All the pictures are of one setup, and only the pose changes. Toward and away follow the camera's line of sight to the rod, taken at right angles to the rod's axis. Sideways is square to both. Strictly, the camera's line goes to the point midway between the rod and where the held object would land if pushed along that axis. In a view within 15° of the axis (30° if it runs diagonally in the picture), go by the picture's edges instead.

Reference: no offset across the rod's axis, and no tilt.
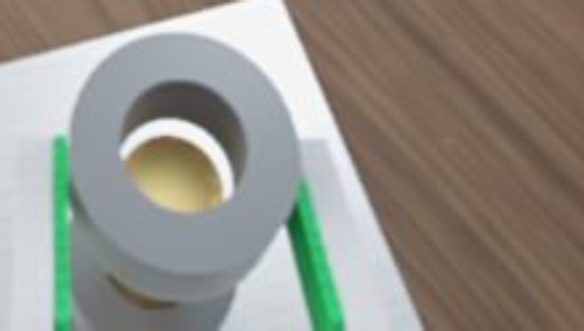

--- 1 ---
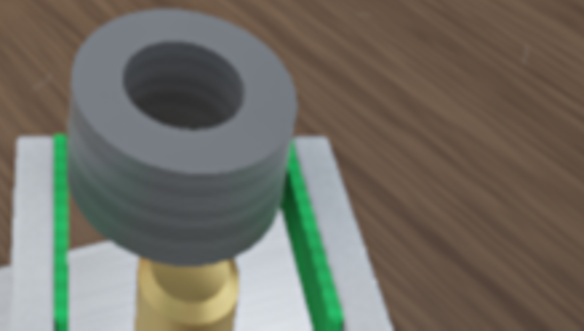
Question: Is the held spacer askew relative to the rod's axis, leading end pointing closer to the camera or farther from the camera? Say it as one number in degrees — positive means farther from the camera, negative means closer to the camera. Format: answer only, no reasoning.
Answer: -4

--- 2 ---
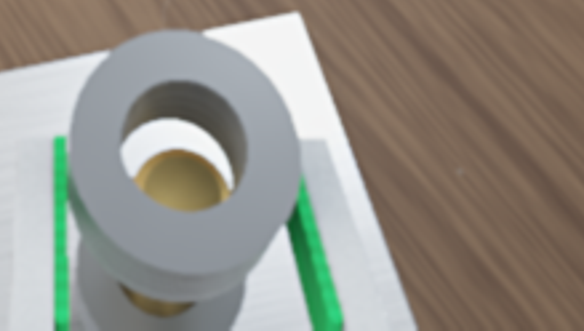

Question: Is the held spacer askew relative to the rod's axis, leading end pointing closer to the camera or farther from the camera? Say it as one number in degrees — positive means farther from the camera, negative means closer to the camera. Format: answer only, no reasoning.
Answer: 0

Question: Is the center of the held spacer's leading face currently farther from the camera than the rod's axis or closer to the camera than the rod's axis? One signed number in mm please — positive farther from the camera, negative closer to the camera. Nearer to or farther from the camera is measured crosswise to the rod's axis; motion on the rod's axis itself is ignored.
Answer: -1.0

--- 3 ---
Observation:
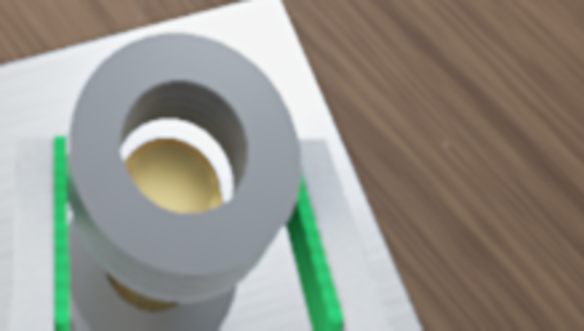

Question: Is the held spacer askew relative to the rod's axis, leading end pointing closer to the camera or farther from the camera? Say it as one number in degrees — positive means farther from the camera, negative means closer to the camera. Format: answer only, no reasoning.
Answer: 0

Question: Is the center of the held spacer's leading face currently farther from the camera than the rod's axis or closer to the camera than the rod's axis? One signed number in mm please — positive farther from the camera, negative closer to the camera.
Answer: 0.2

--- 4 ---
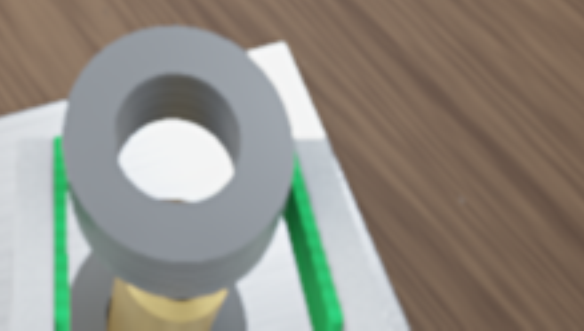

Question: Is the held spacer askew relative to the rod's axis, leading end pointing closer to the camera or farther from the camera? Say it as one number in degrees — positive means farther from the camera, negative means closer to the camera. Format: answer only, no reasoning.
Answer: 0

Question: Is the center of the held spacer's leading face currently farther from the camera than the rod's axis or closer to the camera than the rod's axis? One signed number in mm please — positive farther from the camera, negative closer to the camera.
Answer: 9.2

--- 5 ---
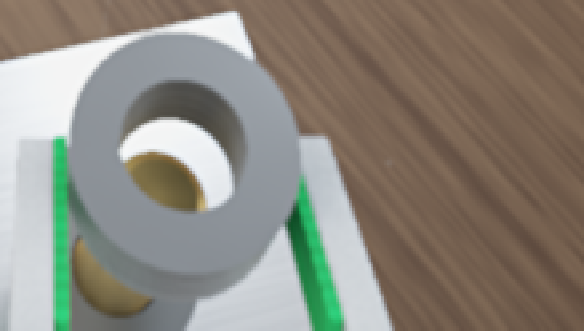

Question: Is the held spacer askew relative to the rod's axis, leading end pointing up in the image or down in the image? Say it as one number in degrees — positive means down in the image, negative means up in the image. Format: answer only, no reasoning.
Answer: 0

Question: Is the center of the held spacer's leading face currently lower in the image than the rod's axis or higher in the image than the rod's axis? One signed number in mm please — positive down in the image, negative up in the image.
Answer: 0.0
